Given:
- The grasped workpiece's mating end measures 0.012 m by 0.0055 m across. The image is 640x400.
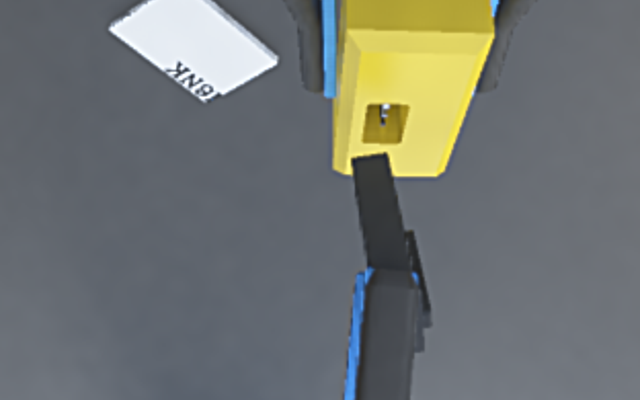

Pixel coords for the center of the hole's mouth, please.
(384, 124)

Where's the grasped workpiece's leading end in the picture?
(372, 181)

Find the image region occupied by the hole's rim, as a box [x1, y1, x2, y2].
[360, 103, 410, 144]

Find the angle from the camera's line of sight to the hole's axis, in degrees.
62

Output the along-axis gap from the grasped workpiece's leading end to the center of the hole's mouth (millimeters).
8.5

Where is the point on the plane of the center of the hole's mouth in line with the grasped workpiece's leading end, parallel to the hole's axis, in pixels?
(371, 130)

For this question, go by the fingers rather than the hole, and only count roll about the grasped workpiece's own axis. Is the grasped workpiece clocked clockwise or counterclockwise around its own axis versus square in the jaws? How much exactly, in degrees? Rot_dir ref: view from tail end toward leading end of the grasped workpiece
4° counterclockwise

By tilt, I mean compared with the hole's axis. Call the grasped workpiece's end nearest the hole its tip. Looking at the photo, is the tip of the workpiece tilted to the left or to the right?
To the left.

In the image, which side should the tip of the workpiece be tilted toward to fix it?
Right

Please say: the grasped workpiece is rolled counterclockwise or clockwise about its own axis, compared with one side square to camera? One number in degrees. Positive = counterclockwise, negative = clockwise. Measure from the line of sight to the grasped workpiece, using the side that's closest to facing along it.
-3

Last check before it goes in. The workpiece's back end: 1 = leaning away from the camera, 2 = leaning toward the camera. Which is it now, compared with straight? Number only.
2

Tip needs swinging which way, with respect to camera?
Toward the camera.

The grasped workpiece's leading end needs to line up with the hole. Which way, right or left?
Right

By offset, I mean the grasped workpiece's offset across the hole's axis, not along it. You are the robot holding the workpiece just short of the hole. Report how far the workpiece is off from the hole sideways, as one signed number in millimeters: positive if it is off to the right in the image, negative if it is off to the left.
-2.1 mm

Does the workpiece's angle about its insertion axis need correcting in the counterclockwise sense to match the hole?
No.

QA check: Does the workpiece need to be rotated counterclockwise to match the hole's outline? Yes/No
No
